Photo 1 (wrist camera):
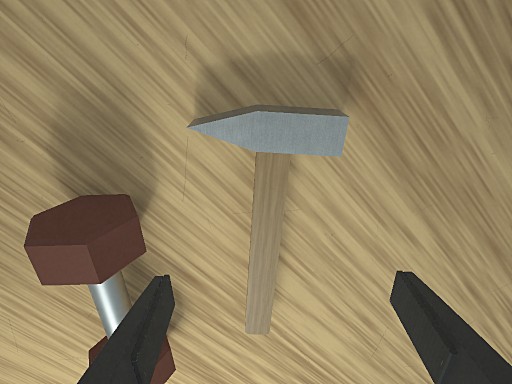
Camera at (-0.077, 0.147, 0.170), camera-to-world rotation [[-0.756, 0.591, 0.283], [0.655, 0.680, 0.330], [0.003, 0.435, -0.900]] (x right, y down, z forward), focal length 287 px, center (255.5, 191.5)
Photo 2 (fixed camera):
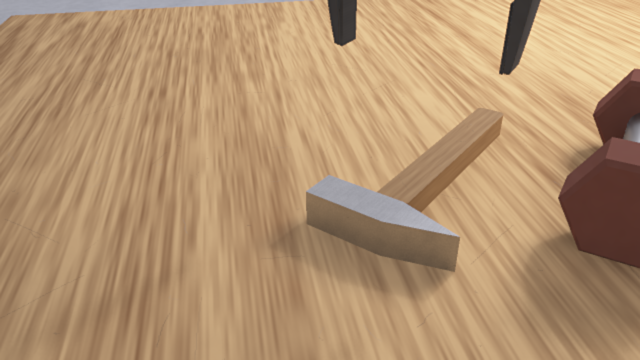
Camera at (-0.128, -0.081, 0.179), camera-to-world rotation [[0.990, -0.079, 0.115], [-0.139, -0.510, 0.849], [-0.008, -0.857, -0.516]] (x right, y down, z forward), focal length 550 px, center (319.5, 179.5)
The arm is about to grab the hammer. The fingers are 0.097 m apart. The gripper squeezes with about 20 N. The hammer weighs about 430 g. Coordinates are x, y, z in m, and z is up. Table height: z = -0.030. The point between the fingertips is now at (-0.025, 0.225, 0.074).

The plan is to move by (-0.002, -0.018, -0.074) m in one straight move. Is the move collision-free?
Yes.

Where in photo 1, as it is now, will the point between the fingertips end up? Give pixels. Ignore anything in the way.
(258, 187)

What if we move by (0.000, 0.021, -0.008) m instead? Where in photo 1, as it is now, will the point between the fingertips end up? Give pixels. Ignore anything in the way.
(307, 299)

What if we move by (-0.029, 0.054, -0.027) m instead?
(378, 281)
